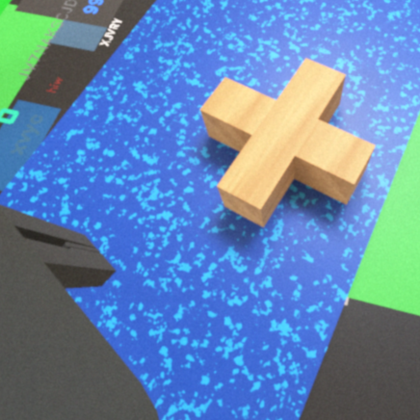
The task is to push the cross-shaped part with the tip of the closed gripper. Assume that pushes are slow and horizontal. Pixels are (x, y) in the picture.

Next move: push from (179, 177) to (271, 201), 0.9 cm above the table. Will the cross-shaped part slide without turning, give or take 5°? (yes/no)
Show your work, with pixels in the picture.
In the picture, it goes mostly right.
The center of mass is at (285, 140).
The push's line passes below the center of mass.
Pushing right, below the center of mass, turns it counterclockwise.
Answer: no
